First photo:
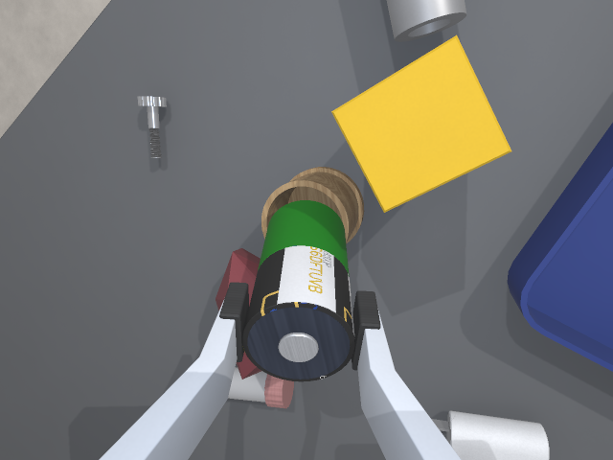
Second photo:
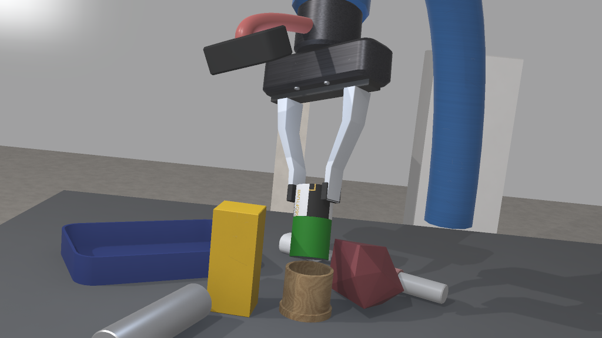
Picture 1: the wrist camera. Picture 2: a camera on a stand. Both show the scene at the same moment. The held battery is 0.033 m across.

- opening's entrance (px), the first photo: (303, 225)
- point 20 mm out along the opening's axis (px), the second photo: (312, 245)
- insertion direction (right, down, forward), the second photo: [-0.10, 0.98, 0.17]
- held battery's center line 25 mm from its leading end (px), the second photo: (311, 228)
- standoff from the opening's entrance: 7.5 mm
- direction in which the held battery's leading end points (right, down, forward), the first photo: [0.04, -0.52, 0.85]
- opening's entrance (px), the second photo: (309, 268)
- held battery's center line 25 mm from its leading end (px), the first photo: (303, 270)
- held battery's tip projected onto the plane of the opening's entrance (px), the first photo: (310, 229)
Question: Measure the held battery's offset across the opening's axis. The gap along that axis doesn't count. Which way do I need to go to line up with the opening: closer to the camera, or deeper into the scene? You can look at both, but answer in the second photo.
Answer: Closer to the camera.
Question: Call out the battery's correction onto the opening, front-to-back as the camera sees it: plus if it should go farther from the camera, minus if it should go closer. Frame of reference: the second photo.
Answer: -3.2 mm
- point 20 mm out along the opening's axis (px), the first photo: (290, 237)
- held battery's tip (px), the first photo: (306, 234)
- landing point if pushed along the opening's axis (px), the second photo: (308, 266)
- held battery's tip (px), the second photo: (308, 258)
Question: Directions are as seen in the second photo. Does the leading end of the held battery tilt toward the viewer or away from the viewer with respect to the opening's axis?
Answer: toward
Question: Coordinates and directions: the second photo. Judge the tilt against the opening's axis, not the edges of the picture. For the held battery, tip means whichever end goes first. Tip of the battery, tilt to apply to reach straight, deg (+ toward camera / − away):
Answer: -21°
